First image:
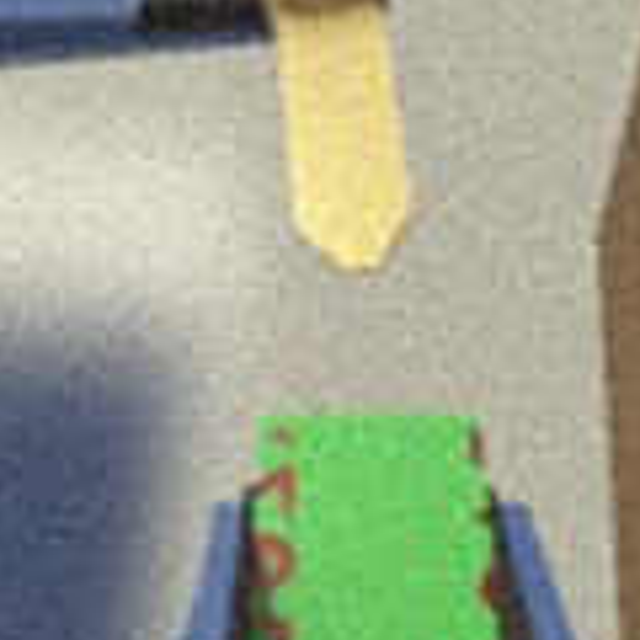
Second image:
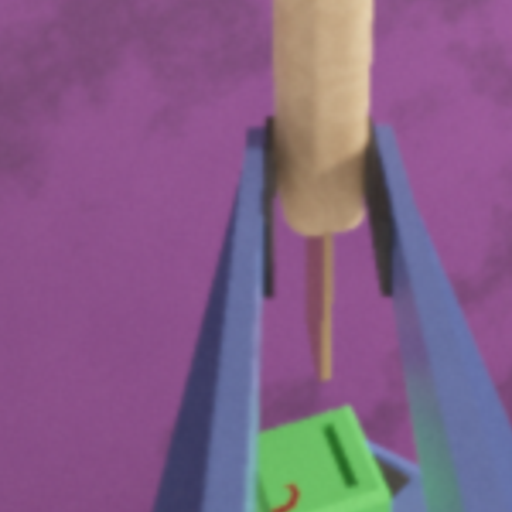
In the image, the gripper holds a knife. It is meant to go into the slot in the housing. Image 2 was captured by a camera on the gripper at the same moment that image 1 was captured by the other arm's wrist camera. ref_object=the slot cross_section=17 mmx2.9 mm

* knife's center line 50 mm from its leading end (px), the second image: [318, 197]
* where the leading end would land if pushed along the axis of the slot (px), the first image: [364, 455]
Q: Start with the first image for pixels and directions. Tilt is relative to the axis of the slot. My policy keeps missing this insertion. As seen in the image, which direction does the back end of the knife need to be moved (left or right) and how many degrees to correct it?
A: Right, 5.1 degrees
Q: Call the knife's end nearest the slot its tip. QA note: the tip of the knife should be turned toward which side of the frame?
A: Left
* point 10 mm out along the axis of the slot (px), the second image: [338, 422]
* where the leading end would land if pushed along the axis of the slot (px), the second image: [319, 461]
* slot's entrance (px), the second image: [339, 454]
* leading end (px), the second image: [317, 372]
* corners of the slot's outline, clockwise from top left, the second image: [320, 425], [332, 422], [359, 485], [346, 489]
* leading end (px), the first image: [361, 269]
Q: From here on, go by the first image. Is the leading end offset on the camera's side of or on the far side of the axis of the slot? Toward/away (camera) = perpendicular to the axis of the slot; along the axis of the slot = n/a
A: far side
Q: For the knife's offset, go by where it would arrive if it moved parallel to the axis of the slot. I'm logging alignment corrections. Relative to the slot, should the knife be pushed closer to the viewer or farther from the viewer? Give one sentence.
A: It should be pushed closer to the viewer.
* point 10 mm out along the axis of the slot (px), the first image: [365, 363]
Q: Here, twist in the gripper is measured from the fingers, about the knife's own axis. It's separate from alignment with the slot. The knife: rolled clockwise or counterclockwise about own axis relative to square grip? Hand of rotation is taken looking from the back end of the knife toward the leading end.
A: counterclockwise
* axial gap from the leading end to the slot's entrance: 27 mm
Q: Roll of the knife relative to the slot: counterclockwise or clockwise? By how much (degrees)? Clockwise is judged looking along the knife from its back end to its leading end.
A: clockwise, 5.9°
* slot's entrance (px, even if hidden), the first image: [367, 435]
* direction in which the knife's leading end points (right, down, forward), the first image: [0.09, 0.78, -0.62]
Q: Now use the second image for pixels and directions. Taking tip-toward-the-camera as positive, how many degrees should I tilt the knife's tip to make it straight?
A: 4.9 degrees
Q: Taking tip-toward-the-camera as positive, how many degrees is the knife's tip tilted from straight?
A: -4.9 degrees
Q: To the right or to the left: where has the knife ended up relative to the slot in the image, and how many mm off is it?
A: To the left, 4 mm
